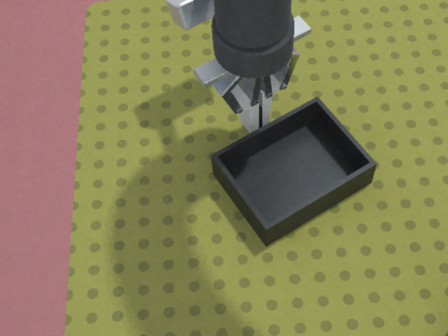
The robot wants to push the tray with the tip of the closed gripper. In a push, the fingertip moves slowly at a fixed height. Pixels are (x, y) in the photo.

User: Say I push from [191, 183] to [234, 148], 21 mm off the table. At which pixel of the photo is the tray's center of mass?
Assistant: [292, 172]

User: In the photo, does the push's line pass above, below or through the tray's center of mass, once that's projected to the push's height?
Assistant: Above it

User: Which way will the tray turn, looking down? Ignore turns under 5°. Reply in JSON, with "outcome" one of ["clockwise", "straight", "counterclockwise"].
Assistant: {"outcome": "clockwise"}
